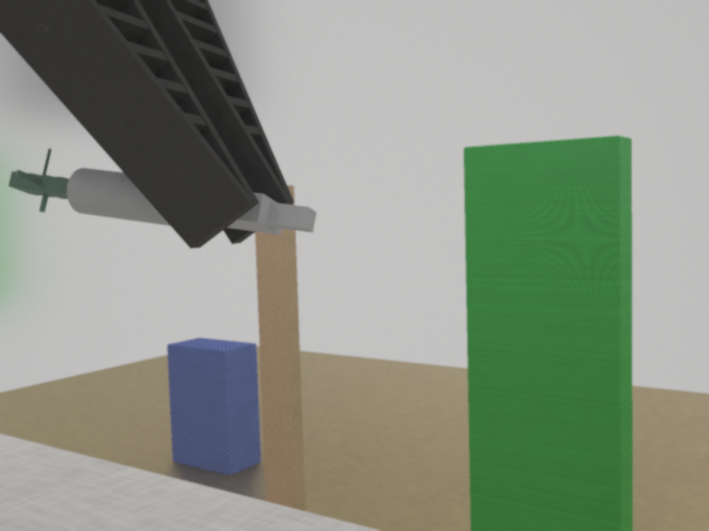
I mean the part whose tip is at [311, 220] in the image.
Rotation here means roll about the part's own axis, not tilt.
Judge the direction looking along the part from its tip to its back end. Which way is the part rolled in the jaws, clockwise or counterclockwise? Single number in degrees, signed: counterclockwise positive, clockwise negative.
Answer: -14.2
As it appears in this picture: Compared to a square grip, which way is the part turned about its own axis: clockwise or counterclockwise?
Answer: Clockwise
